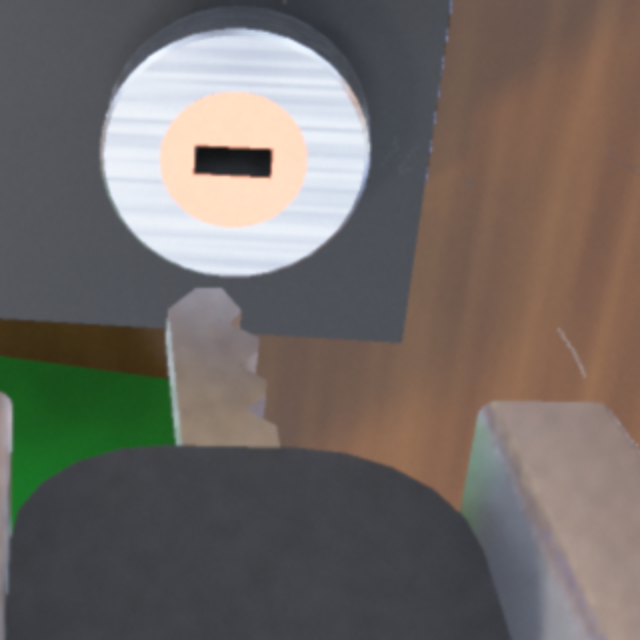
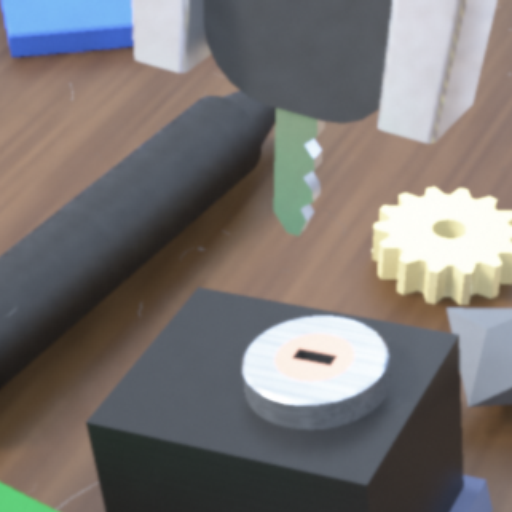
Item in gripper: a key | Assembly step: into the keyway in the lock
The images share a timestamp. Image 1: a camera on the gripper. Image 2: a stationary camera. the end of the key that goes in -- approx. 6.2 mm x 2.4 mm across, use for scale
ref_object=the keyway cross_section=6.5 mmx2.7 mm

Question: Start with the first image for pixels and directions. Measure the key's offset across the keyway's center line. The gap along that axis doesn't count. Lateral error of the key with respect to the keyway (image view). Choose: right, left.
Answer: Left
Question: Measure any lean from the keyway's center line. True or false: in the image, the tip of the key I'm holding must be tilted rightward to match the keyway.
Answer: True
